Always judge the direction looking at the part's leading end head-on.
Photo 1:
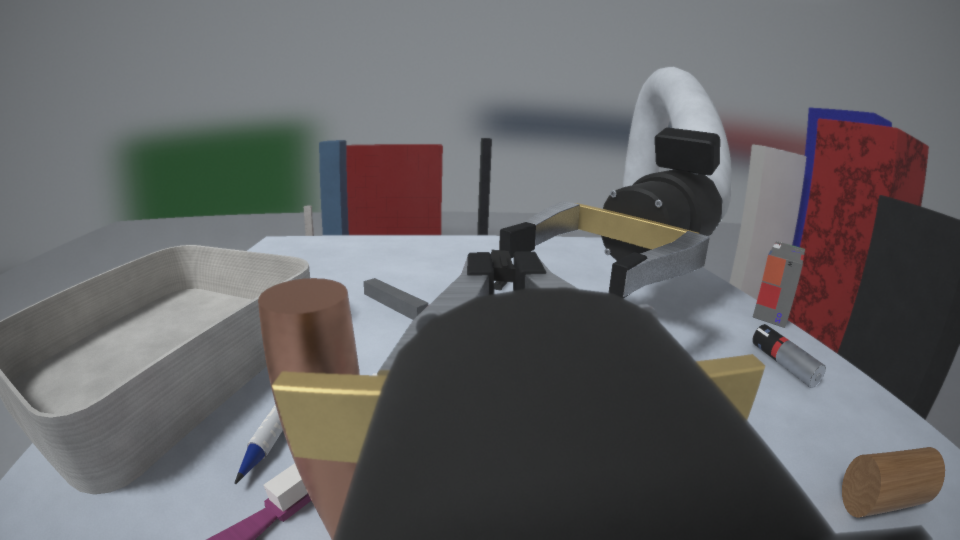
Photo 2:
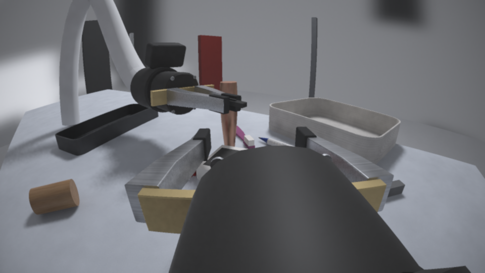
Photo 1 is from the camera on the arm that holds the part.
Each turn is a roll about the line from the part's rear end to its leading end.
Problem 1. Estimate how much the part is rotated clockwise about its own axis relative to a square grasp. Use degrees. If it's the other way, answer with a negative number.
-6

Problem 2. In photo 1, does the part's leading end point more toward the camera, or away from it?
Away
